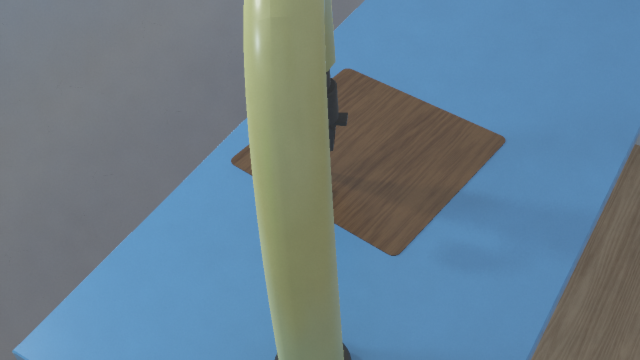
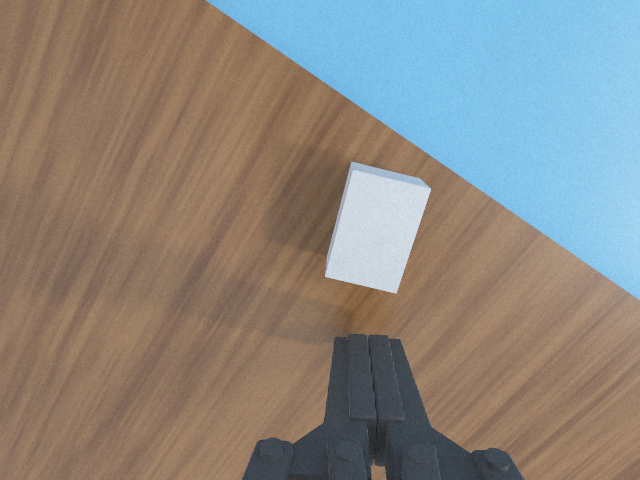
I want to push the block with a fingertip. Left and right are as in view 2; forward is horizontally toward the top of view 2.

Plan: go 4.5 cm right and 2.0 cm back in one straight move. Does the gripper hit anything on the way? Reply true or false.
false
